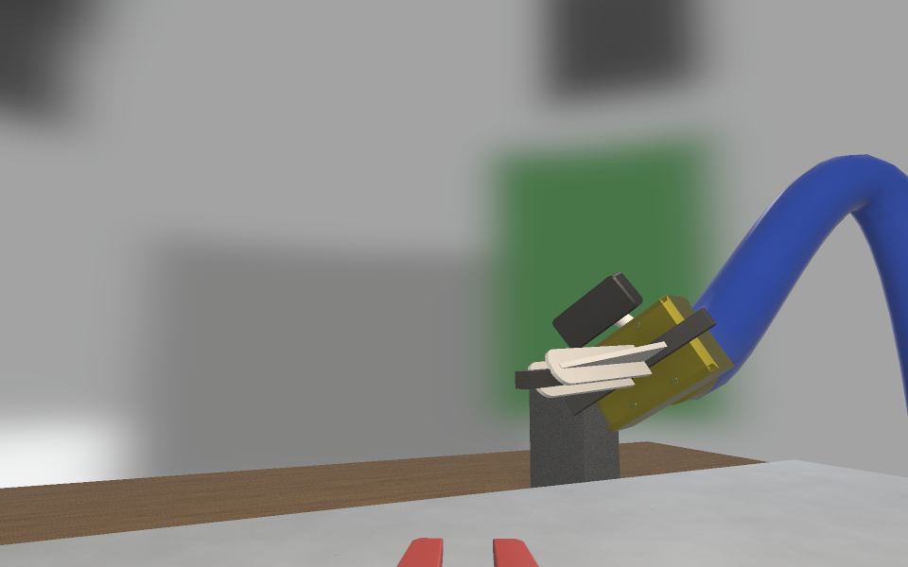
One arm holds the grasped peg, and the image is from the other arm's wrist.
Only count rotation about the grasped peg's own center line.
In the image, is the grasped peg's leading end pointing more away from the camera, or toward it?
toward
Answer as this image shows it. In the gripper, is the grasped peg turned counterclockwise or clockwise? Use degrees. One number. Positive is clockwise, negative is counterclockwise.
31
